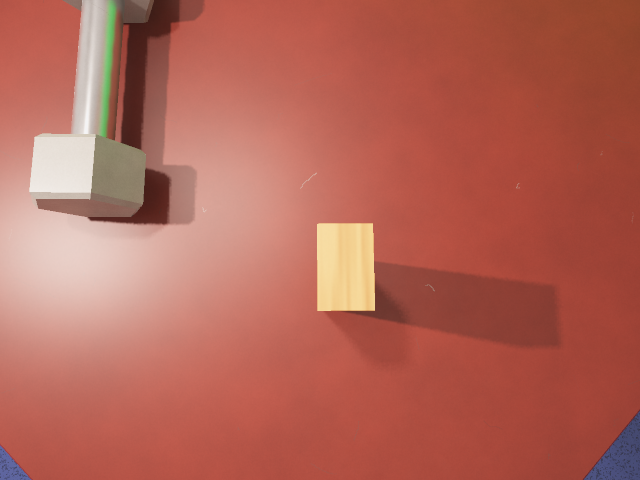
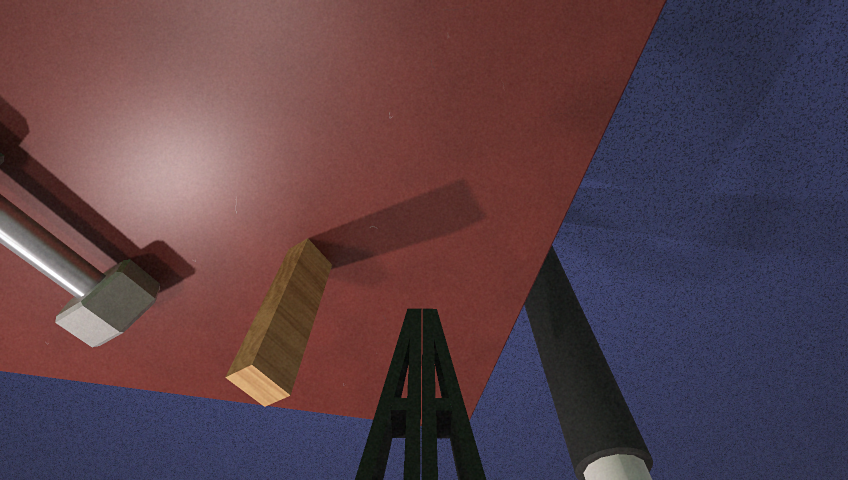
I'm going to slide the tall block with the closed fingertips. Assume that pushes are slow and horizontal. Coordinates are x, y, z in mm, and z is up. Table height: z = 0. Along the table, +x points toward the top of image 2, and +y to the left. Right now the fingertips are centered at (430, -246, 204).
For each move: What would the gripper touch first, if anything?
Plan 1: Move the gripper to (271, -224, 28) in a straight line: Nothing
